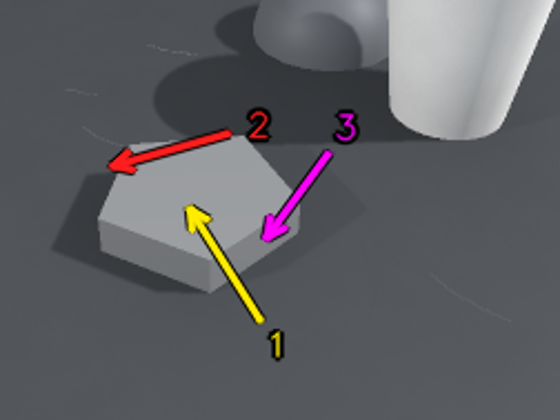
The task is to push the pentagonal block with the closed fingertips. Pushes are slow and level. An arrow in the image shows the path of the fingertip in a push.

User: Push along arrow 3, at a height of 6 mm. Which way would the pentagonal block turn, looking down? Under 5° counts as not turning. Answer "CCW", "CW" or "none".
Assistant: CW
